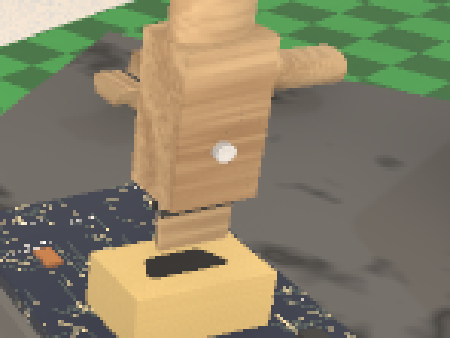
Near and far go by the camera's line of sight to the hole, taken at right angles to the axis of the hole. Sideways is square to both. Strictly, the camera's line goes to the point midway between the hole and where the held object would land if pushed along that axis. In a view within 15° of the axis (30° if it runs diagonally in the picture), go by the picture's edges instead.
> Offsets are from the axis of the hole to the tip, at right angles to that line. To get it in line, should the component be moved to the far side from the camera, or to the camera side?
To the camera side, 5 mm.
